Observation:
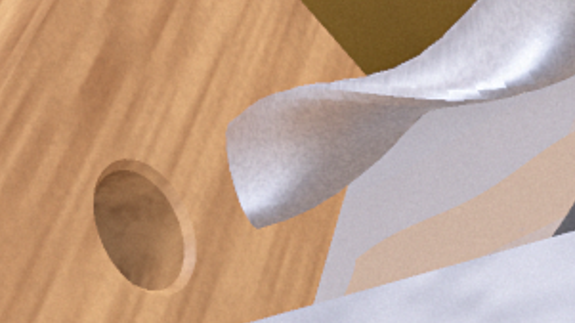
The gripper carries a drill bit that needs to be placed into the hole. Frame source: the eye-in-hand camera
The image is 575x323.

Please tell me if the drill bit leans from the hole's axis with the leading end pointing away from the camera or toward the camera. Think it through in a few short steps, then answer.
Leading end at (244, 174)
20 mm back along its center line: (462, 63)
If it were straight, that would be at (450, 70)
The difference has a component of 15.9 px away from the camera
At about 5.76 px/mm, that's 15.9 / 5.76 = 2.8 mm
Its tail end leans asin(2.8 / 20) = 8° that way, so its leading end points toward the camera
So: Toward
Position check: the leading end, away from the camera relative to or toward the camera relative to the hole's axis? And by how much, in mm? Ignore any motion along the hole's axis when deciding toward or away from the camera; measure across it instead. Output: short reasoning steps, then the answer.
Leading end at (244, 174), hole at (146, 226)
Gap along the axis ≈ 8.7 mm
Pushed straight in, it lands at (159, 218)
Its miss has a component of 15.3 px away from the camera
Scale that way ≈ 7.81 px/mm
Offset = 15.3 / 7.81 = 2.0 mm
So: Away, 2.0 mm
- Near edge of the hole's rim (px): (109, 245)
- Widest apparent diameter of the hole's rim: 128 px
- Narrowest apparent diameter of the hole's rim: 80 px
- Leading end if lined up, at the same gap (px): (232, 182)
